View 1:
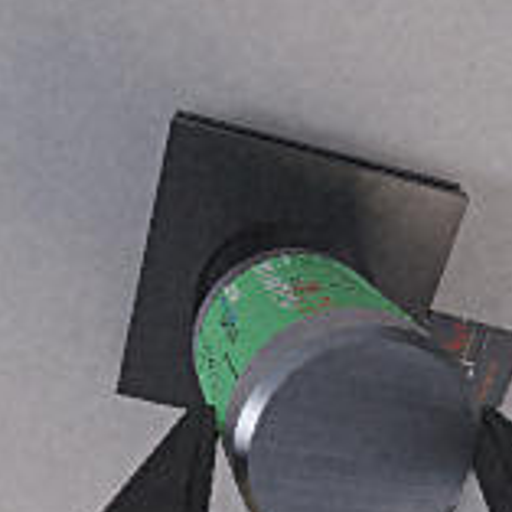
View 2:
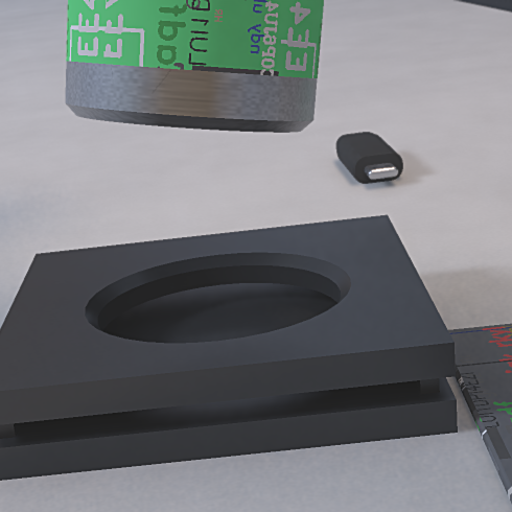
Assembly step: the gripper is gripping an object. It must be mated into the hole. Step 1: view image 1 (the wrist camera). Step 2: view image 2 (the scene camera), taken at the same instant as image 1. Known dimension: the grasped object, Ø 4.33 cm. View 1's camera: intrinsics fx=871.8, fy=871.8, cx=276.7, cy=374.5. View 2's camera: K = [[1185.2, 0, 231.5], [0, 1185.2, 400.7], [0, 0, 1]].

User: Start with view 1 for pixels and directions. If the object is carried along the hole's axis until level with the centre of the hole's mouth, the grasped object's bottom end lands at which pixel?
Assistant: [285, 292]

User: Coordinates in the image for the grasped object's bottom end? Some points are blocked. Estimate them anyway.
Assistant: [286, 339]

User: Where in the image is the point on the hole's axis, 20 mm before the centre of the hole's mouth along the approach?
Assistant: [286, 341]

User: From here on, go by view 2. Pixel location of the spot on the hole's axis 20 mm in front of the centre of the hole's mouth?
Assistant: [204, 185]

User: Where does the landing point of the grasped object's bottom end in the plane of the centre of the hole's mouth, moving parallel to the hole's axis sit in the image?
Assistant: [209, 286]

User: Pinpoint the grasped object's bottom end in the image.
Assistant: [189, 122]

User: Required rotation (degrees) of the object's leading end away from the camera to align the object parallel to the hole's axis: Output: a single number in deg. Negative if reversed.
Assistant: 7.7

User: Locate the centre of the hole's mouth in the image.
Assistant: [217, 293]

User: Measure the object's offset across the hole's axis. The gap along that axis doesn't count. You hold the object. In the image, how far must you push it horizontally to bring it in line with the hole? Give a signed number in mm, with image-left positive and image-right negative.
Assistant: -1.3 mm

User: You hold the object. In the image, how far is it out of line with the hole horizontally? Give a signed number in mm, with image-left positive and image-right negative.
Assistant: +1.3 mm

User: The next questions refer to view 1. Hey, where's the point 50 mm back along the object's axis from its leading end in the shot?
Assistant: [348, 429]

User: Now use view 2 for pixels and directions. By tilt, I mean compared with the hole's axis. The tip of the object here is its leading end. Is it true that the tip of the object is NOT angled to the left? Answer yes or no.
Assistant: no

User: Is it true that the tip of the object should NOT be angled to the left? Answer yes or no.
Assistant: yes

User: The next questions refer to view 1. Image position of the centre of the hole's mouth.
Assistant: [286, 309]

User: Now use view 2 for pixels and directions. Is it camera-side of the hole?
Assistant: No.

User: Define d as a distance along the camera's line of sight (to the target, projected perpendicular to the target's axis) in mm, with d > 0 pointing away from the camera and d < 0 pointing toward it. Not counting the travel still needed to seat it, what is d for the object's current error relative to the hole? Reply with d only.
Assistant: 4.7

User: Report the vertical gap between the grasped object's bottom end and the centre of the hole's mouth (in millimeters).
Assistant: 30.1 mm

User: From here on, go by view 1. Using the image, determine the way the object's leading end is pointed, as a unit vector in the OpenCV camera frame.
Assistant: [-0.21, -0.35, 0.91]

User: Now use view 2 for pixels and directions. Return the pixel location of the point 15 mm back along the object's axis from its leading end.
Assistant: [194, 33]
